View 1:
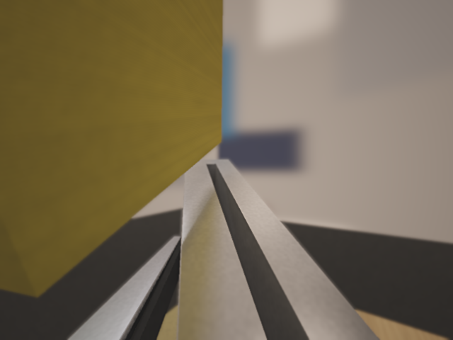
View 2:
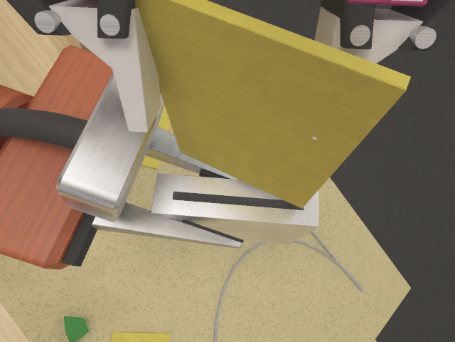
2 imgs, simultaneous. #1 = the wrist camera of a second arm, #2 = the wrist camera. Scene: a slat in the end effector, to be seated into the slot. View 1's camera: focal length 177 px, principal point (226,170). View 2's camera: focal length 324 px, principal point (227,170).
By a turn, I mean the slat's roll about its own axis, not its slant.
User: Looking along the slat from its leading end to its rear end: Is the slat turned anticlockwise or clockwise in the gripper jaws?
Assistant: anticlockwise

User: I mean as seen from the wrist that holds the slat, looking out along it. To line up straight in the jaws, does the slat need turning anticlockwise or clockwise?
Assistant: anticlockwise

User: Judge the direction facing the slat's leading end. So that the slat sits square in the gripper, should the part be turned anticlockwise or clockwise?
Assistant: clockwise
